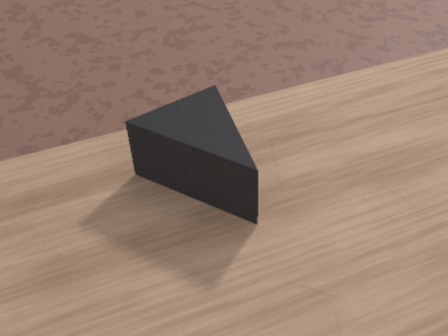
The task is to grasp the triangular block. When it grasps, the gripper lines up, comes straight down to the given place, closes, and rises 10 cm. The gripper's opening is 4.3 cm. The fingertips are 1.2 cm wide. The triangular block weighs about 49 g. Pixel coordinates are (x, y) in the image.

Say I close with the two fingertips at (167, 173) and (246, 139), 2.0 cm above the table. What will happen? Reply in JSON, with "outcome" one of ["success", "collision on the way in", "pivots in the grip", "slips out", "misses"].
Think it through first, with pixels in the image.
Way in: clear.
The fingers overlap it by 1.2 cm from their tips.
Width at the pads: 3.0 cm
Once gripped, the pads press on it about 20° from head-on.
Weight: about 49 g
Center of mass: (200, 150), 1.0 cm horizontally from the middle of where it's gripped
The pads can hold that.
Answer: {"outcome": "success"}
